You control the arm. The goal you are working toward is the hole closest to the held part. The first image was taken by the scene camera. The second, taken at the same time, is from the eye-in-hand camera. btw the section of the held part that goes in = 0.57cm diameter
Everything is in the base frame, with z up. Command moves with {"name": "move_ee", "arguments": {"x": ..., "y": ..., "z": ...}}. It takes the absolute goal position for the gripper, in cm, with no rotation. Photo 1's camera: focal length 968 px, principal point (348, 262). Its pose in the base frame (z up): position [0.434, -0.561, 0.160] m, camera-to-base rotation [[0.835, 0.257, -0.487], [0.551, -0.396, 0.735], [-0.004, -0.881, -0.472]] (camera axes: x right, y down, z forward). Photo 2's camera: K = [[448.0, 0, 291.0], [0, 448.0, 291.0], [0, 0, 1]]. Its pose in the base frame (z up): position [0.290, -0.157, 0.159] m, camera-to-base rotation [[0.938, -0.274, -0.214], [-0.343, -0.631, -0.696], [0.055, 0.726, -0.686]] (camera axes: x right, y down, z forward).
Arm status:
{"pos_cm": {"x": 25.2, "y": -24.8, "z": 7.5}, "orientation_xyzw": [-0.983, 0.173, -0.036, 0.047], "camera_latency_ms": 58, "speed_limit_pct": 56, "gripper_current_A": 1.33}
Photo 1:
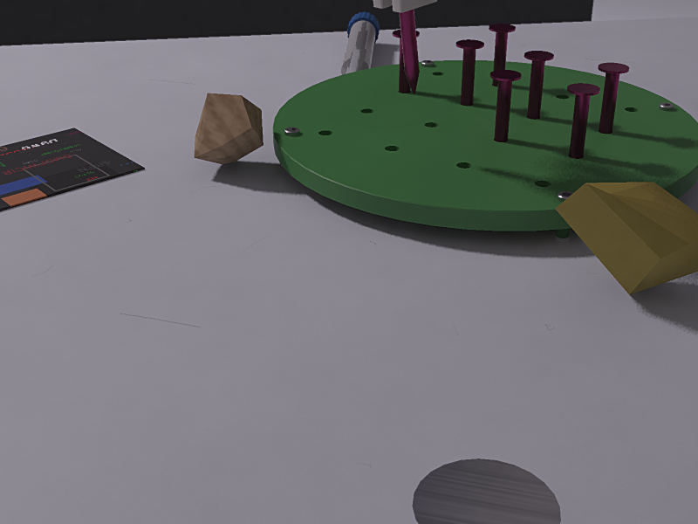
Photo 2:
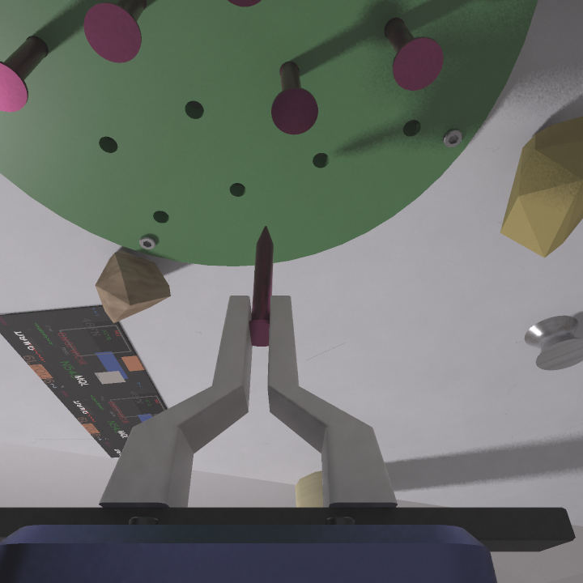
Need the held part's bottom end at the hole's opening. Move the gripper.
{"name": "move_ee", "arguments": {"x": 24.2, "y": -24.7, "z": 5.0}}
